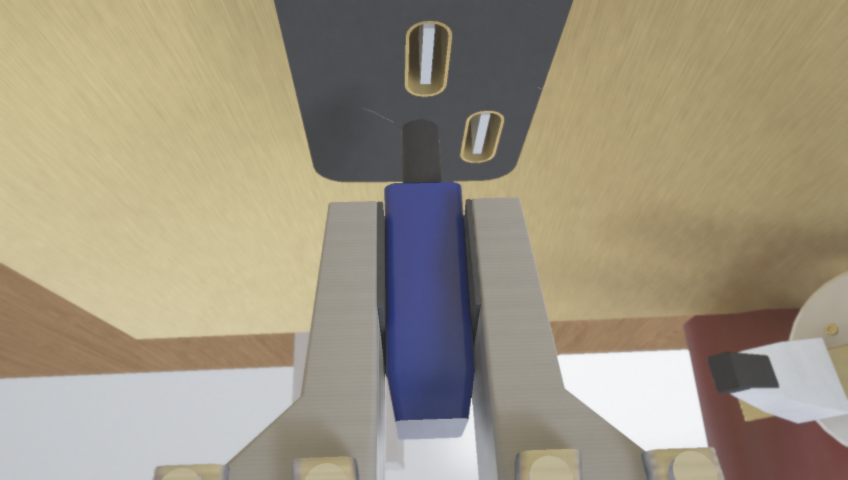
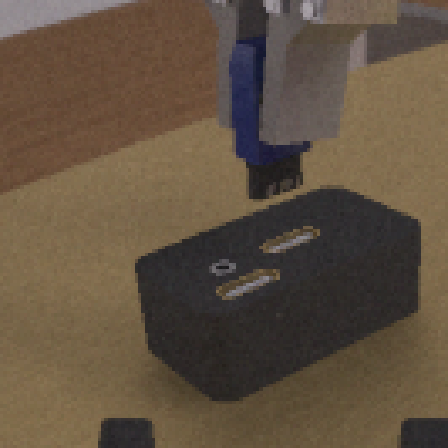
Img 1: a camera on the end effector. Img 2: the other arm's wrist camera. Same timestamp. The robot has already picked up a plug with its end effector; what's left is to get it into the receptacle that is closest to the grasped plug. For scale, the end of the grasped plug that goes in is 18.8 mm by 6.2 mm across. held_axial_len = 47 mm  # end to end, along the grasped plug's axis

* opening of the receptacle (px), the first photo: [427, 61]
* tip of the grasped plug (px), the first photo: [419, 151]
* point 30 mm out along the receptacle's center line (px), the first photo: [434, 212]
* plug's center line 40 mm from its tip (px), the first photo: [429, 383]
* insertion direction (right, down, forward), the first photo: [-0.03, -0.92, 0.40]
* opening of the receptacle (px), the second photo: [290, 239]
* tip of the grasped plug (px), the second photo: [275, 191]
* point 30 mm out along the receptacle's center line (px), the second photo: [284, 148]
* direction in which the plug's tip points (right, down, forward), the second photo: [0.04, 0.84, 0.54]
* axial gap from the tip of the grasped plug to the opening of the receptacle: 17 mm
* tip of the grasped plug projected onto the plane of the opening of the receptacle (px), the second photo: [279, 241]
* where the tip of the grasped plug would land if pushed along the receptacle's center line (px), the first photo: [416, 72]
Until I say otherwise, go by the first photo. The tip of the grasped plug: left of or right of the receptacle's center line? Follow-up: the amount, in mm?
left, 2 mm
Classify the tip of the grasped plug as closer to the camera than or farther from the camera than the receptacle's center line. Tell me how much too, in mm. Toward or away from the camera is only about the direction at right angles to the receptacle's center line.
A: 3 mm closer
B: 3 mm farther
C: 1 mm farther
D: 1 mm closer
B
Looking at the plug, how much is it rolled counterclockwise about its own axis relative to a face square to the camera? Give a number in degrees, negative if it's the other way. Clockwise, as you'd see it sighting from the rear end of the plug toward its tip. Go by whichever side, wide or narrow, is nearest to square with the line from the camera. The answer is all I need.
-2
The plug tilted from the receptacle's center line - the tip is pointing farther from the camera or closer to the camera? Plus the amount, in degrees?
farther, 2°
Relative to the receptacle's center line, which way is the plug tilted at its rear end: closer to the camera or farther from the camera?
closer
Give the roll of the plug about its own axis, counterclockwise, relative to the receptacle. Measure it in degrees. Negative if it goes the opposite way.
2
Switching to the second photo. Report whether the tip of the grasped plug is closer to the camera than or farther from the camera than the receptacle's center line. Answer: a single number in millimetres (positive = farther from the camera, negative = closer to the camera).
0
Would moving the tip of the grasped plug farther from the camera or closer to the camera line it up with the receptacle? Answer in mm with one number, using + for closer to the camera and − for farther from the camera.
0
